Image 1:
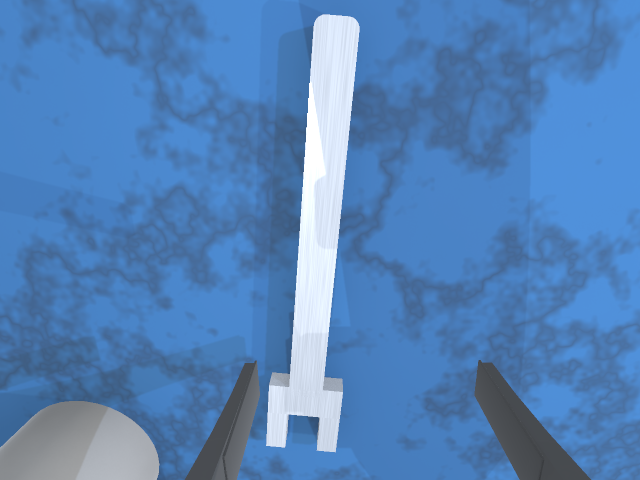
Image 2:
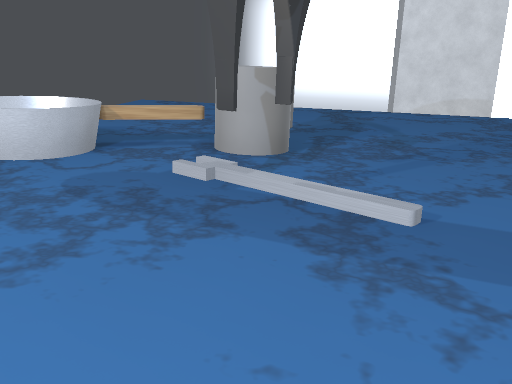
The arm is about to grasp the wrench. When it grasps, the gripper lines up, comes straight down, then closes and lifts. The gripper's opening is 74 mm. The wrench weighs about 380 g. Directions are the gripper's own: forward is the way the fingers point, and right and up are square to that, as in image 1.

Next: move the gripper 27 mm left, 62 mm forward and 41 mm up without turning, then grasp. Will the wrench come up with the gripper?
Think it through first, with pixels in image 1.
Open fingertips: [222, 220] and [376, 217]
Their height above the table: 5 mm
Way in: clear.
The fingers overlap it by 6 mm from their tips.
Width at the pads: 18 mm
Once gripped, the pads press on it head-on.
Weight: about 380 g
Center of mass: [314, 287], 36 mm horizontally from the middle of where it's gripped
The pads can hold that.
Answer: Yes

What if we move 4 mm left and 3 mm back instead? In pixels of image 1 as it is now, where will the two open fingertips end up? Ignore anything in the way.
[245, 384] and [468, 384]

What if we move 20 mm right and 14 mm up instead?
[314, 341] and [542, 340]

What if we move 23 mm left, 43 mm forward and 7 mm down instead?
[229, 330] and [388, 329]

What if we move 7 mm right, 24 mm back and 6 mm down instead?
[266, 451] and [532, 453]

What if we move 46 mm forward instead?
[278, 312] and [437, 311]

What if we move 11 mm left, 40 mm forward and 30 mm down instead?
[257, 374] and [413, 374]

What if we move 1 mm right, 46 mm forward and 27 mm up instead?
[277, 258] and [444, 256]
